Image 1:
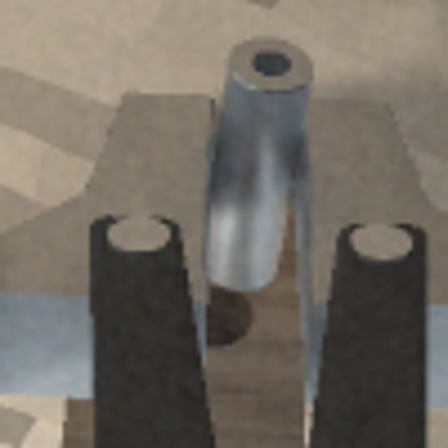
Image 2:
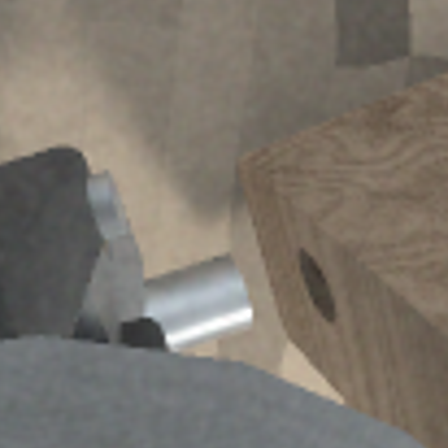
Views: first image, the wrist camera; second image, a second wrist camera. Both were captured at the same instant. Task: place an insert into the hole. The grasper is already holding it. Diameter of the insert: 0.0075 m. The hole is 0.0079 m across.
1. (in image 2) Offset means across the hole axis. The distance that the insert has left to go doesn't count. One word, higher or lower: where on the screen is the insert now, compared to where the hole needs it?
higher
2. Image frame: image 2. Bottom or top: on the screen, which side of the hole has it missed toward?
top
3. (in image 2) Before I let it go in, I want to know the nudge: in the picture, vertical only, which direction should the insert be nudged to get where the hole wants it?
Down
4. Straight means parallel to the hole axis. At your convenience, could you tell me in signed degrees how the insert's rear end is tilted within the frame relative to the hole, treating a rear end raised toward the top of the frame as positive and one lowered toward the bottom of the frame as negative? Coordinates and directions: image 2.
+5°
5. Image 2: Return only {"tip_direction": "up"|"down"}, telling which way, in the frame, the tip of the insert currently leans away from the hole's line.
{"tip_direction": "down"}
